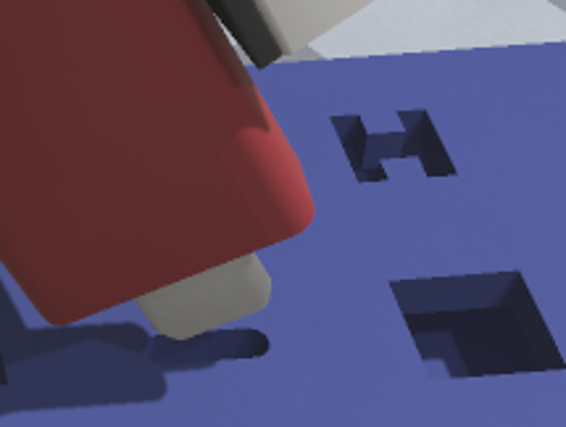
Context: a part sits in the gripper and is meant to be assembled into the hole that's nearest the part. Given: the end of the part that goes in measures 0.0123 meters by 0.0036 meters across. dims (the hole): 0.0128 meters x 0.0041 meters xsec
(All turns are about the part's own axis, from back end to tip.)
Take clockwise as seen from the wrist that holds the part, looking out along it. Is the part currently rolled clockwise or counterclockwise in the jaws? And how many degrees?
clockwise, 15°
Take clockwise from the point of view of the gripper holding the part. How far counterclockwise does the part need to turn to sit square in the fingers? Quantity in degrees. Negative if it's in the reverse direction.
15
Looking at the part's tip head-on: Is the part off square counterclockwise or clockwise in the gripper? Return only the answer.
counterclockwise
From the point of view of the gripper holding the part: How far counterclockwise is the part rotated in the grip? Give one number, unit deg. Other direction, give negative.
-15
